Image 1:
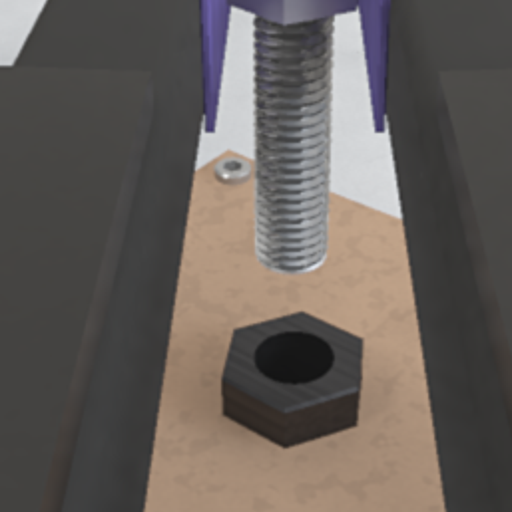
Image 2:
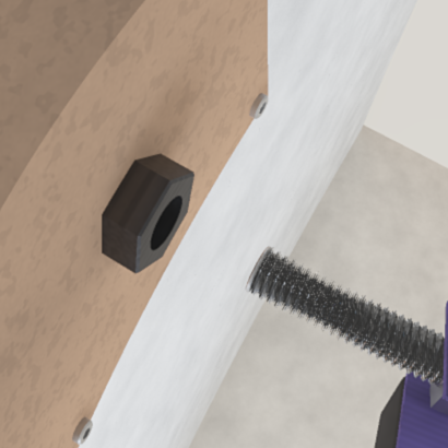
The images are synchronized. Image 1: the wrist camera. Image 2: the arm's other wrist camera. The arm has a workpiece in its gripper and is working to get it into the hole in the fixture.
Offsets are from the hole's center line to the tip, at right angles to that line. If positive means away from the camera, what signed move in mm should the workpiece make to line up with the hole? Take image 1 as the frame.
-0.7 mm
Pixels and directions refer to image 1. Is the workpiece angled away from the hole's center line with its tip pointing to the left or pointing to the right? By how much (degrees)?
0 deg
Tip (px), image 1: (291, 254)
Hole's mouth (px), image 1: (294, 357)
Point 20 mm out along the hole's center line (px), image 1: (294, 225)
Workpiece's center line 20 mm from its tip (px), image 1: (292, 100)
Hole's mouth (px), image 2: (166, 223)
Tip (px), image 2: (256, 268)
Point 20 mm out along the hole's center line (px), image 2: (282, 286)
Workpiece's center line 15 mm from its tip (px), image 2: (346, 315)
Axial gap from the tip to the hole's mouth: 15.4 mm
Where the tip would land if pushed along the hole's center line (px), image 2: (169, 219)
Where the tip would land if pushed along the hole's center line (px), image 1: (291, 353)
